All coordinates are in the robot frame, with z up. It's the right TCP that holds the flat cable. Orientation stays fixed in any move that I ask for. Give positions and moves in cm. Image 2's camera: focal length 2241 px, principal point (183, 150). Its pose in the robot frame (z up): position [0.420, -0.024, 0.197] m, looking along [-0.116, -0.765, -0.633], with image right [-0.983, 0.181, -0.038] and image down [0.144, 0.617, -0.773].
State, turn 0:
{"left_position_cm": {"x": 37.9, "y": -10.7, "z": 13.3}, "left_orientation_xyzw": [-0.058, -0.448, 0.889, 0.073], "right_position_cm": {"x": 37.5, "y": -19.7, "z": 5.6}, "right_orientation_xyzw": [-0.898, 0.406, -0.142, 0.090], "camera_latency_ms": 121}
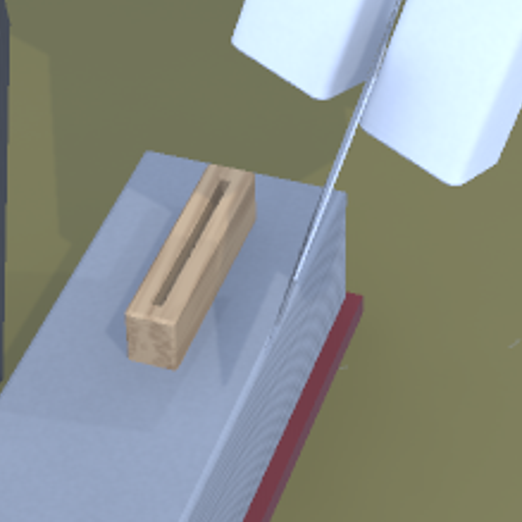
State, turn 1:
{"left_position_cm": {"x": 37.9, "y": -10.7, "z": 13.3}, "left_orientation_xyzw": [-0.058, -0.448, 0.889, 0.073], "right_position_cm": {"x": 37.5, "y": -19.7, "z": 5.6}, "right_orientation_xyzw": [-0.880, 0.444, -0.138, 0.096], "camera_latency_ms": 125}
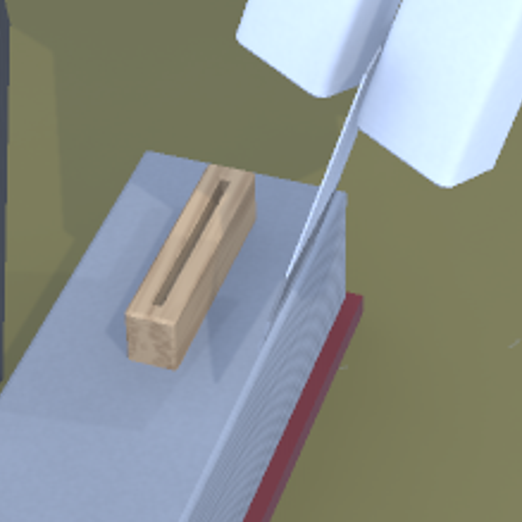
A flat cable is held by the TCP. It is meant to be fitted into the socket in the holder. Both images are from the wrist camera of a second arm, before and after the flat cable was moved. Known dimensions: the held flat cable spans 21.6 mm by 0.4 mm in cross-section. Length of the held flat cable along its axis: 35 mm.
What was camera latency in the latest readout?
125 ms
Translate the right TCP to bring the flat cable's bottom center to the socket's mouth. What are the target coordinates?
{"x": 38.2, "y": -21.2, "z": 5.3}
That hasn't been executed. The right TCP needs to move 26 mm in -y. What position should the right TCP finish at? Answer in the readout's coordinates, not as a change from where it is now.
{"x": 37.5, "y": -22.3, "z": 5.6}
